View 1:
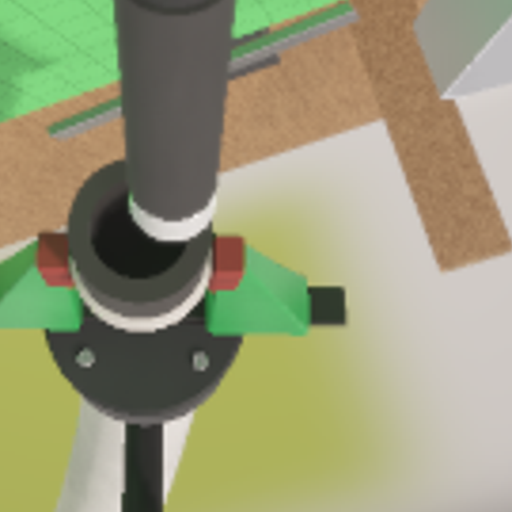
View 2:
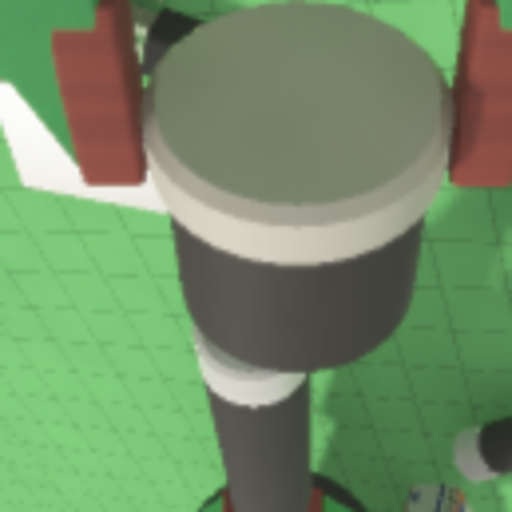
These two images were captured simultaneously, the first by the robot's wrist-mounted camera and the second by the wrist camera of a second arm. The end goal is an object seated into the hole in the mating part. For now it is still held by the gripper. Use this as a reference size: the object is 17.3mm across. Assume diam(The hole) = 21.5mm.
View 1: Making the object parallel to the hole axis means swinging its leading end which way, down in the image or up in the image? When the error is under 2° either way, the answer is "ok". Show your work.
Leading end at (172, 200)
50 mm back along its center line: (173, 81)
If it were straight, that would be at (177, 120)
The difference has a component of 40.5 px up in the image
At about 6.03 px/mm, that's 40.5 / 6.03 = 6.7 mm
Its rear end leans asin(6.7 / 50) = 8° that way, so its leading end points down in the image
So: Up
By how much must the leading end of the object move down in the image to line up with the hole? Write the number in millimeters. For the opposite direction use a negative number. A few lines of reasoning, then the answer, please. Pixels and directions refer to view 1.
Leading end at (172, 200), hole at (139, 227)
Gap along the axis ≈ 15.4 mm
Pushed straight in, it lands at (171, 218)
Its miss has a component of 8.5 px up in the image
Scale that way ≈ 4.69 px/mm
Offset = 8.5 / 4.69 = 1.8 mm
So: 1.8
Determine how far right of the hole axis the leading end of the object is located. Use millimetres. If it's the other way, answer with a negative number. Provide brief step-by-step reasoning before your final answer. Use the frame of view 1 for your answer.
Leading end at (172, 200), hole at (139, 227)
Gap along the axis ≈ 15.4 mm
Pushed straight in, it lands at (171, 218)
Its miss has a component of 31.9 px right
Scale that way ≈ 4.66 px/mm
Offset = 31.9 / 4.66 = 6.8 mm
So: 6.8
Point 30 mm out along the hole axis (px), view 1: (137, 191)
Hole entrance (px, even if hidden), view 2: (297, 272)
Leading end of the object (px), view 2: (251, 324)
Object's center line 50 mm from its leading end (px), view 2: (264, 440)
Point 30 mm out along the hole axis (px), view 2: (297, 386)
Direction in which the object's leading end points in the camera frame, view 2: [-0.01, -0.47, -0.88]
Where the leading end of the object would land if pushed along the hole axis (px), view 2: (247, 260)
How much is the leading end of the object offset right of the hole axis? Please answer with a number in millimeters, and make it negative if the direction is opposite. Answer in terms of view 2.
-6.7
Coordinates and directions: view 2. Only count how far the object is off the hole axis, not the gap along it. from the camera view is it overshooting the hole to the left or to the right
to the left
